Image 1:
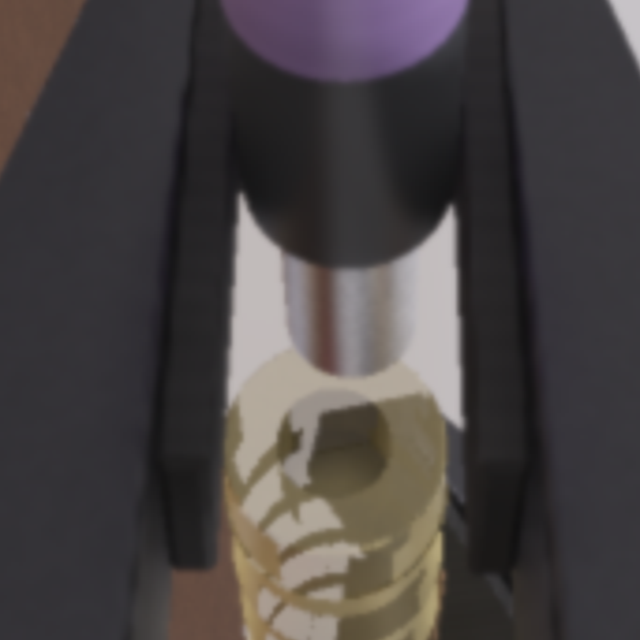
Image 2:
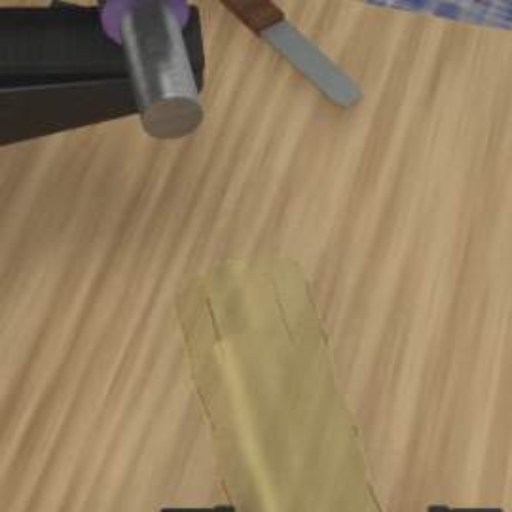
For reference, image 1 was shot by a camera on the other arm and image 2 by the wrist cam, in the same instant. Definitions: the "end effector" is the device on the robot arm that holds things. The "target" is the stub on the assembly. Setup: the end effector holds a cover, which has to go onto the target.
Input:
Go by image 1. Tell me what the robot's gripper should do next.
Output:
Move the cover 2 mm to the right and 3 mm toward the viewer. Then guide it straight on.
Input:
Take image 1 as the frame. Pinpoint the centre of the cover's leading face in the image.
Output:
(334, 442)
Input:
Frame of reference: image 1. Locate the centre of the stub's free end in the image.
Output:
(351, 318)
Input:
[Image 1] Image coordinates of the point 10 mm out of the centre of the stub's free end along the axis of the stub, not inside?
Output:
(353, 384)
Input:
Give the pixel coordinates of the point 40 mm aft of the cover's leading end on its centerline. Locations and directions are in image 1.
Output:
(340, 606)
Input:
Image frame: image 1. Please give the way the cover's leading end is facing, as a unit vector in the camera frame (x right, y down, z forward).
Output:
[-0.01, -0.61, -0.79]
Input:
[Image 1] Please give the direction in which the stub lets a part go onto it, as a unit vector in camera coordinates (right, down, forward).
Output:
[-0.02, -0.63, -0.78]
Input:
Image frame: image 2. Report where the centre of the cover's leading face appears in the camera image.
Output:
(240, 292)
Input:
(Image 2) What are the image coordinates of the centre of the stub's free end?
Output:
(172, 118)
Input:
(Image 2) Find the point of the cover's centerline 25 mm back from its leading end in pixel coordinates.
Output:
(294, 472)
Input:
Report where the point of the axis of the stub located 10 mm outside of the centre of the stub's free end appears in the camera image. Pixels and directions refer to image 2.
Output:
(188, 179)
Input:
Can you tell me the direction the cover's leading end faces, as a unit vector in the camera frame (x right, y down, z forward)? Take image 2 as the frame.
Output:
[-0.28, -0.90, 0.33]
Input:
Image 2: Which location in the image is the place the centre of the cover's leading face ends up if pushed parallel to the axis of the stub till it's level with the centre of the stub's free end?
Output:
(194, 123)
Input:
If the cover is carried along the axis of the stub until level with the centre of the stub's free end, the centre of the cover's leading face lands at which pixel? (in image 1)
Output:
(327, 275)
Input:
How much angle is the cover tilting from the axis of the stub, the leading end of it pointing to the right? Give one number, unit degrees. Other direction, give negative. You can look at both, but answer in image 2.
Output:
-1.3
